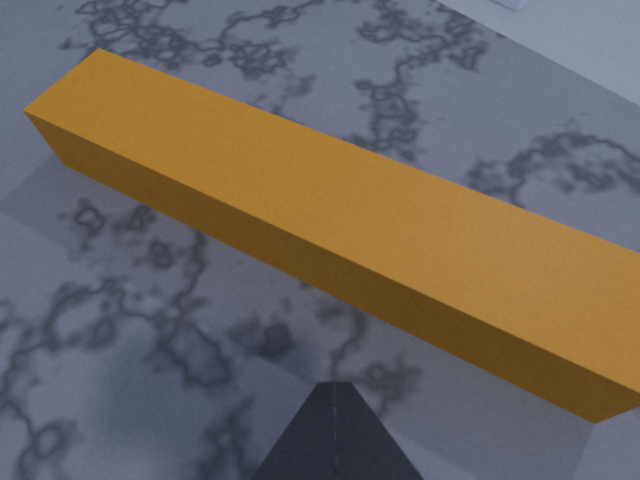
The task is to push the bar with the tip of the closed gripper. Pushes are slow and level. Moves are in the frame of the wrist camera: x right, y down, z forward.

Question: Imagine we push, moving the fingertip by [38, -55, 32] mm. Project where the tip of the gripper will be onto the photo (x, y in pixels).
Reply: [436, 223]

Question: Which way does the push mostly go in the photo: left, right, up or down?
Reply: up

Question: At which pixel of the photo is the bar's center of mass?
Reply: [306, 205]

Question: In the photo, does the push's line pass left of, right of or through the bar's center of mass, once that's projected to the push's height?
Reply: Right of it

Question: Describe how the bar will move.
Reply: It slides, and turns counterclockwise by about 20° (seen from above).
